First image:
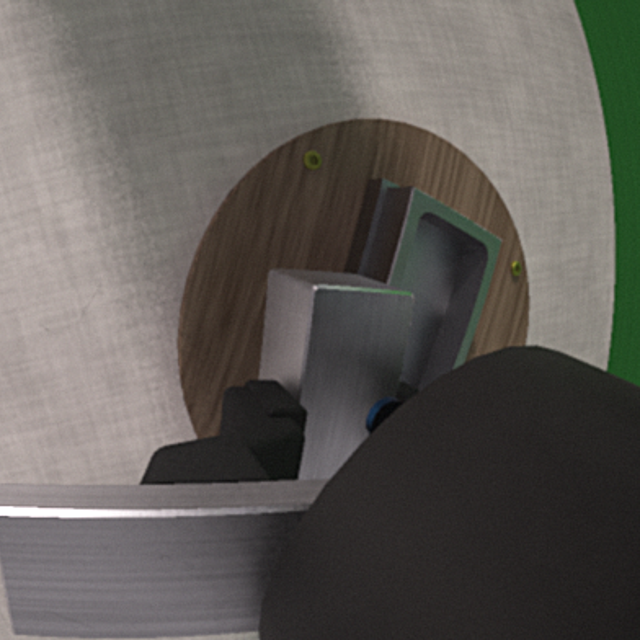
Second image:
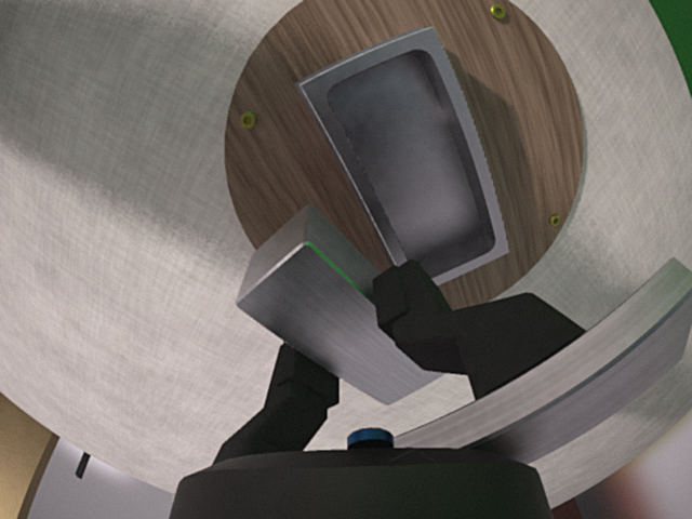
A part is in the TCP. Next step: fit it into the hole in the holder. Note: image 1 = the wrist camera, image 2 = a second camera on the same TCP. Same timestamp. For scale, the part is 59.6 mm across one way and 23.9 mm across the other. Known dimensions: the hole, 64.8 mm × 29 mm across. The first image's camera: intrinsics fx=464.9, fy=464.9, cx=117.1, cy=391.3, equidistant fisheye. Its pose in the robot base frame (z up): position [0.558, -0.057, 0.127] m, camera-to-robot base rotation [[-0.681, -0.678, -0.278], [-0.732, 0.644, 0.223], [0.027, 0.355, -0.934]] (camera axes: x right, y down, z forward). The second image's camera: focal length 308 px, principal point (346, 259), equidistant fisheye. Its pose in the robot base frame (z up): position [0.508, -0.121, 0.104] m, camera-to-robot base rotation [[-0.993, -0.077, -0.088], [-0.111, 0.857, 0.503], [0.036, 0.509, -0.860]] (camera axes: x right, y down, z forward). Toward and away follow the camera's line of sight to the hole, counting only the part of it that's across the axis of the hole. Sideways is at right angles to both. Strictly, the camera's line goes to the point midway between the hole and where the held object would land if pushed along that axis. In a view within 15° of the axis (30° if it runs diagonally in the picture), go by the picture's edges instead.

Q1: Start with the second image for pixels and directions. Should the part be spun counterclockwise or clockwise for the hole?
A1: Clockwise
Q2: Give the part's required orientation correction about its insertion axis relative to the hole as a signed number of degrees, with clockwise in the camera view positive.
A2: 14°
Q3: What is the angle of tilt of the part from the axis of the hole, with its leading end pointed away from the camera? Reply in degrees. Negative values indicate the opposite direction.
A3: -1
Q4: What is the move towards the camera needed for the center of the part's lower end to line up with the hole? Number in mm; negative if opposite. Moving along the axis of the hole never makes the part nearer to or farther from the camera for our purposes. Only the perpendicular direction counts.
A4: 27
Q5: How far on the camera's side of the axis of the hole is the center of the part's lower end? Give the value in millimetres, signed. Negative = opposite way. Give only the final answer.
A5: -27
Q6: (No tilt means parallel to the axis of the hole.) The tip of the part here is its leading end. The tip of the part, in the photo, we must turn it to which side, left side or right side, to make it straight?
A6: right
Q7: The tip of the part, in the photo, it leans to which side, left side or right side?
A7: left
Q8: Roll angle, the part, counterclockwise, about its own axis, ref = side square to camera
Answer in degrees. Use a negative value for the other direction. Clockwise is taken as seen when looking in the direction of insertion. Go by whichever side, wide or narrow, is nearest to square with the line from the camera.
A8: 34
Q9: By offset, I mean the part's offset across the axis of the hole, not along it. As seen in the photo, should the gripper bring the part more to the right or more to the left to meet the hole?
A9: It should bring it more to the right.
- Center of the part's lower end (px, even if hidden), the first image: (301, 394)
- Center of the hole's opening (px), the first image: (425, 339)
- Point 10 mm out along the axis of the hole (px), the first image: (448, 350)
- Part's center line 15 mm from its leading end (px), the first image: (328, 421)
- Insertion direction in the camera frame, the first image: [-0.03, -0.36, 0.93]
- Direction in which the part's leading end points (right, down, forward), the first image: [-0.06, -0.38, 0.92]
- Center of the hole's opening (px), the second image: (425, 176)
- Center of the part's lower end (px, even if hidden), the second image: (349, 294)
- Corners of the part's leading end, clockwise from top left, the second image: (252, 256), (310, 203), (428, 324), (377, 357)
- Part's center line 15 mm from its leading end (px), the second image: (354, 328)
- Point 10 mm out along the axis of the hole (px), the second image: (437, 187)
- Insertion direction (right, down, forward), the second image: [-0.04, -0.51, 0.86]
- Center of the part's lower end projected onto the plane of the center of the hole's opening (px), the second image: (349, 287)
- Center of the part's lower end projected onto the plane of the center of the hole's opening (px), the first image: (295, 388)
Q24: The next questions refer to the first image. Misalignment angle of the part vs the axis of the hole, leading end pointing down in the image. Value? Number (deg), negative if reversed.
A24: -1
